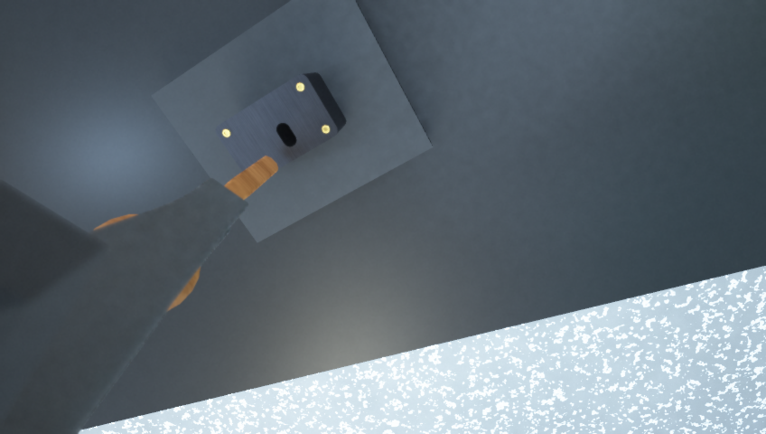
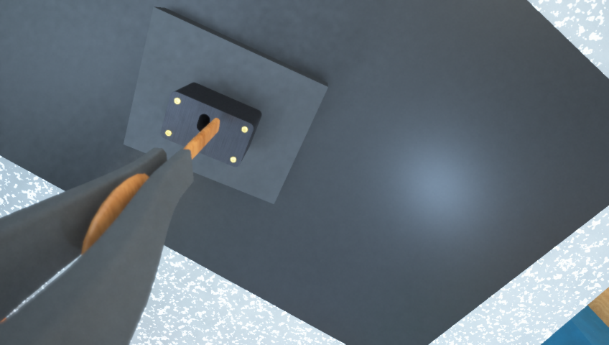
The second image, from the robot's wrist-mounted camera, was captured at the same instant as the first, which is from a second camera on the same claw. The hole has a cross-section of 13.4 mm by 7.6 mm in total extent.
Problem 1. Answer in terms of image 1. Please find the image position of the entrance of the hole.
(286, 134)
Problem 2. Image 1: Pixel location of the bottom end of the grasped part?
(272, 162)
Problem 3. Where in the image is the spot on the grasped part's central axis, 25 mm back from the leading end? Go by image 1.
(257, 174)
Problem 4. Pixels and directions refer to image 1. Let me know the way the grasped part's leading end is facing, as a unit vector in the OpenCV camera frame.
[0.04, -0.35, 0.94]
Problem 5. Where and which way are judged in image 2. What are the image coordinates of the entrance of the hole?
(203, 123)
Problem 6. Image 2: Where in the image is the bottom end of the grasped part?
(217, 123)
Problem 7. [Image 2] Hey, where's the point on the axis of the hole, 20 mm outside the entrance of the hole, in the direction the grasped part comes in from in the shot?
(193, 132)
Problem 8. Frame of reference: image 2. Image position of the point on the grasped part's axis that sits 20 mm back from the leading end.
(208, 132)
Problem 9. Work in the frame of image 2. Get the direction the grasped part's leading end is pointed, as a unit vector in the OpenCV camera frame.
[0.04, -0.41, 0.91]
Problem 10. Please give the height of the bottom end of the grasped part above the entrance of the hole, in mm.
10.5
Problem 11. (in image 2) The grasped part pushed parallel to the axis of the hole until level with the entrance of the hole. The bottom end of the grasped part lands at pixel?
(222, 119)
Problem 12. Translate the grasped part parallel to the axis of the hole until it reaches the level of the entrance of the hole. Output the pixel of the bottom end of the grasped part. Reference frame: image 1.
(278, 157)
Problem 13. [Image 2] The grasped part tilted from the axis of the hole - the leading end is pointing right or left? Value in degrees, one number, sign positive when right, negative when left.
0
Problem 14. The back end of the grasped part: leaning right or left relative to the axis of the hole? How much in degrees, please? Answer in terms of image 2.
0°
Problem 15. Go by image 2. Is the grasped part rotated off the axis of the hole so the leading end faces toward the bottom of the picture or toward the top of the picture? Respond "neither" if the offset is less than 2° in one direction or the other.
neither
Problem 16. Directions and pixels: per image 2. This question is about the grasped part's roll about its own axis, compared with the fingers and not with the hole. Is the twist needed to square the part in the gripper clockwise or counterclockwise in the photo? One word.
counterclockwise
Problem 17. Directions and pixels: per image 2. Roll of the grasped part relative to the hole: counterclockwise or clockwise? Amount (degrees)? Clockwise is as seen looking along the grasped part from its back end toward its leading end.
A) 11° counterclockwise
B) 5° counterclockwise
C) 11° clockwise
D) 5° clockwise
A
